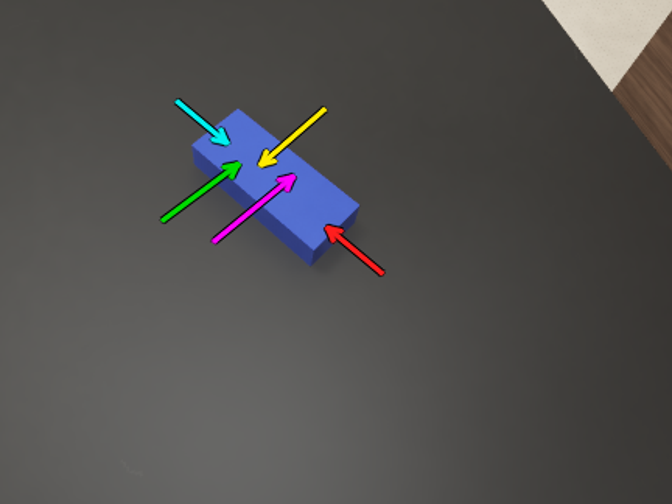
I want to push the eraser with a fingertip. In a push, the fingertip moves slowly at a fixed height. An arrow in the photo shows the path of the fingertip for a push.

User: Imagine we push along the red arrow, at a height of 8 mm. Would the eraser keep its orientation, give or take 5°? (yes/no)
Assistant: yes
